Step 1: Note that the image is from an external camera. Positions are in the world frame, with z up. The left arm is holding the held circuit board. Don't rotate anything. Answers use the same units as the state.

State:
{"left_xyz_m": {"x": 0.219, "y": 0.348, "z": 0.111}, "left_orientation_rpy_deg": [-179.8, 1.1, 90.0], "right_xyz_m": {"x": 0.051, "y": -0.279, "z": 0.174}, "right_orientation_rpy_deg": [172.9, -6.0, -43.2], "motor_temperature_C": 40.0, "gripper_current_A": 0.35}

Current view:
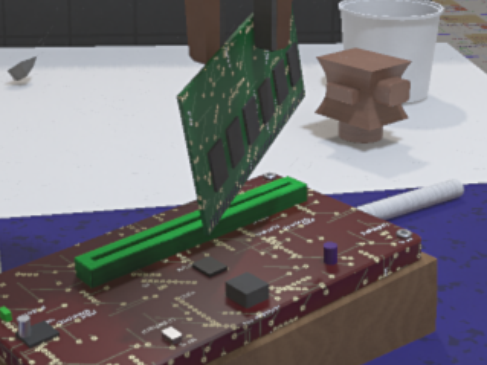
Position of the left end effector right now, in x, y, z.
{"x": 0.219, "y": 0.348, "z": 0.111}

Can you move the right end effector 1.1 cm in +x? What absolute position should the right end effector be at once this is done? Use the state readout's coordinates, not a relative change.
{"x": 0.062, "y": -0.279, "z": 0.174}
